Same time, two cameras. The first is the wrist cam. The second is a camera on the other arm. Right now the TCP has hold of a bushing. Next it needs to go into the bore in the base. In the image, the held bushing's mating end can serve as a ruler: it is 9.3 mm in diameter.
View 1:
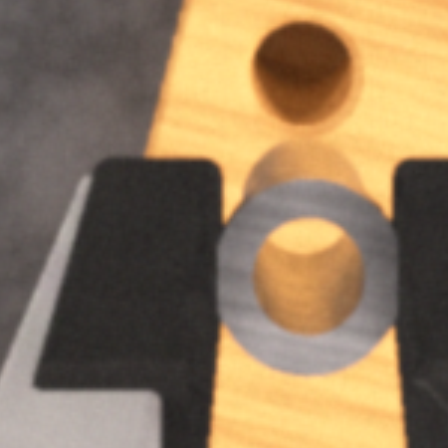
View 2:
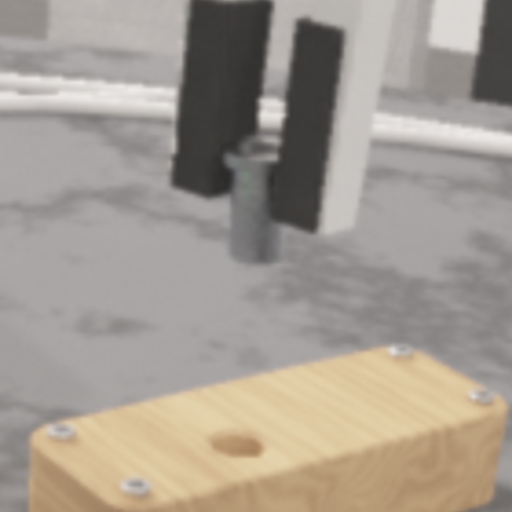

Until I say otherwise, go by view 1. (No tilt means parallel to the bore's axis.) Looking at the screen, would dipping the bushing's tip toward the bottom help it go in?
No
